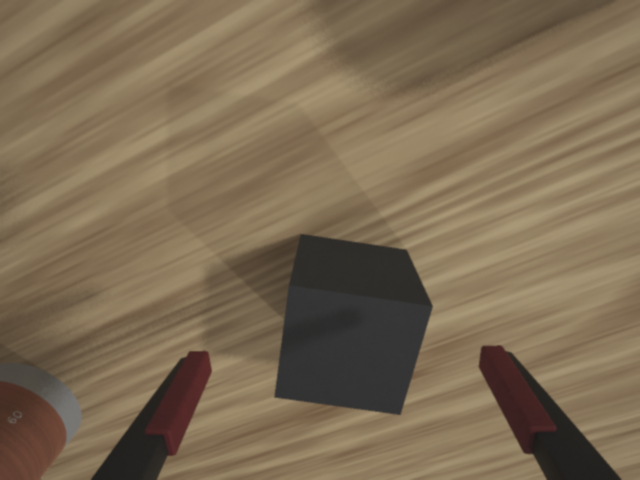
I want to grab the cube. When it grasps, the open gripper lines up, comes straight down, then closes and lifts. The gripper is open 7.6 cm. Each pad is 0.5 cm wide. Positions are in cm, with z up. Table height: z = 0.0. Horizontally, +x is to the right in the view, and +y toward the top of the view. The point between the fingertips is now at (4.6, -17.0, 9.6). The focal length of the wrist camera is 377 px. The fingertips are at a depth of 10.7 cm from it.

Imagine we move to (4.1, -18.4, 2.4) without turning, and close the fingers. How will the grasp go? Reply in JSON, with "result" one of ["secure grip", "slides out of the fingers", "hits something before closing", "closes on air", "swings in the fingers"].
{"result": "hits something before closing"}

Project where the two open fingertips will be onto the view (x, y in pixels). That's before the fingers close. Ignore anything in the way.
(249, 284) and (410, 280)

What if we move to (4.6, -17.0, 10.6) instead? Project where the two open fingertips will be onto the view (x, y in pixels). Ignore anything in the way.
(199, 386) and (493, 382)

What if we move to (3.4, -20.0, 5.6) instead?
(219, 355) and (403, 351)

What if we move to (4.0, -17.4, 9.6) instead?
(192, 370) and (455, 366)

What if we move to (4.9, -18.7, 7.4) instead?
(242, 359) and (458, 355)

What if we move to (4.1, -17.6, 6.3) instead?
(226, 314) and (431, 309)

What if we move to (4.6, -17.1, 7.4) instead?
(230, 321) and (454, 316)
